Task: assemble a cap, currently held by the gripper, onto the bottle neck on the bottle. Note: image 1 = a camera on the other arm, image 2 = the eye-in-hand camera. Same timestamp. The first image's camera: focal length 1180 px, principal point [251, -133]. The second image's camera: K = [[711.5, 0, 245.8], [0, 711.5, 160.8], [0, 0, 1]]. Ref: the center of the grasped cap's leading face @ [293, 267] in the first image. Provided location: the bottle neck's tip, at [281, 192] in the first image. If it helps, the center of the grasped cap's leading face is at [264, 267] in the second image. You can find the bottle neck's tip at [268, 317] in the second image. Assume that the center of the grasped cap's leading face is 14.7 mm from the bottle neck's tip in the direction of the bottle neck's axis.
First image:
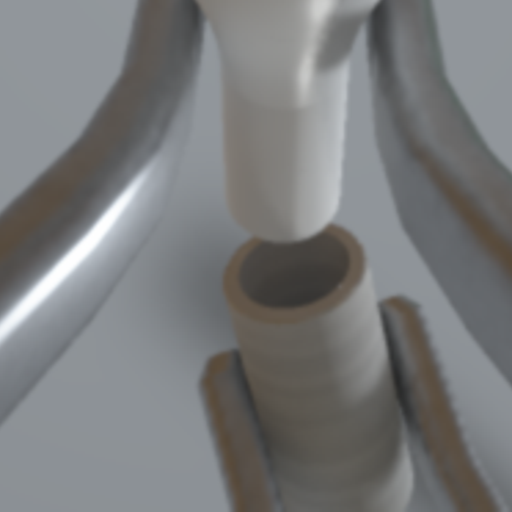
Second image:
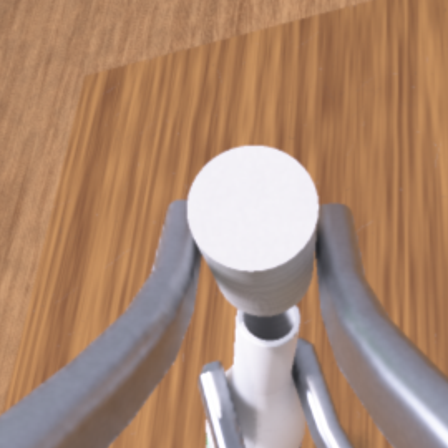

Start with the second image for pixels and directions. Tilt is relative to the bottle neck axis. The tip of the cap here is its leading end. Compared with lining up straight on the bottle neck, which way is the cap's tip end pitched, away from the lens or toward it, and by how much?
Away from the lens, 21°
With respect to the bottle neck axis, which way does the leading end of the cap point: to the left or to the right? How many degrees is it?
4 degrees right
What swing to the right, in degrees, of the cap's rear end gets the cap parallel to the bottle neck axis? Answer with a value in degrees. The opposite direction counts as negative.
4
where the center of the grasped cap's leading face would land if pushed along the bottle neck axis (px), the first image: [296, 184]
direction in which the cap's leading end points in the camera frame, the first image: [-0.20, -0.91, -0.36]
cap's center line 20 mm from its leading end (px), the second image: [257, 232]
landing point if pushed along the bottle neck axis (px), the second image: [259, 314]
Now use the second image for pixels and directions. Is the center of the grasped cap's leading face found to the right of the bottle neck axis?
no
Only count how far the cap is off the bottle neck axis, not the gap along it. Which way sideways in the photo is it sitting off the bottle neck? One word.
left
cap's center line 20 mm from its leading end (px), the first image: [327, 408]
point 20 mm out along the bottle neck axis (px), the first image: [279, 302]
